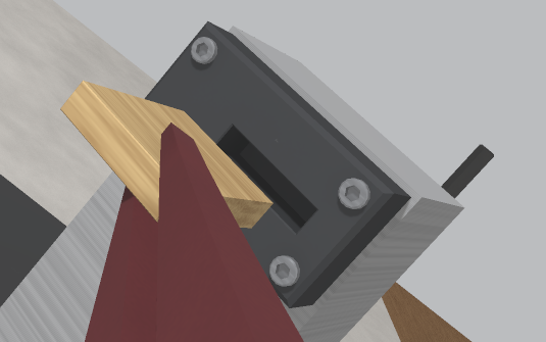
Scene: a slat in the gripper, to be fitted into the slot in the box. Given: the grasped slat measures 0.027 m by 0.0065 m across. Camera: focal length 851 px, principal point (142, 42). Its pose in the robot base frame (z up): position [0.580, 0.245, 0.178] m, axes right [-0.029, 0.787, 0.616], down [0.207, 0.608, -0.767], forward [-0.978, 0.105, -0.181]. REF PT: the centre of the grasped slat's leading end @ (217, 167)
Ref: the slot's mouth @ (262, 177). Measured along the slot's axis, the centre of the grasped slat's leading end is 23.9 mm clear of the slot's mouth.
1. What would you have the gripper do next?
It's lined up and straight, so slide it straight in.
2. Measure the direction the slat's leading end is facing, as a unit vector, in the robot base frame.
[-0.79, 0.61, 0.00]
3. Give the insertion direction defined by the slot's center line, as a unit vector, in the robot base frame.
[-0.79, 0.61, 0.00]
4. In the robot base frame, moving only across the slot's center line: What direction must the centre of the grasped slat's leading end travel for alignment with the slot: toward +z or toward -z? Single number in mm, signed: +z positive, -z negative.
0
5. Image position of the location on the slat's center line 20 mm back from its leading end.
(168, 157)
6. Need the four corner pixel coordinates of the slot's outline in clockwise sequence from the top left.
(232, 125), (316, 209), (295, 233), (213, 147)
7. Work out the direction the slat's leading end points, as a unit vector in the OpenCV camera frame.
[0.51, 0.21, 0.84]
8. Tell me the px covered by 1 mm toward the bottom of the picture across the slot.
4.5
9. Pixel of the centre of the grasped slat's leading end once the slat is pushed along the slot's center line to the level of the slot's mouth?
(263, 176)
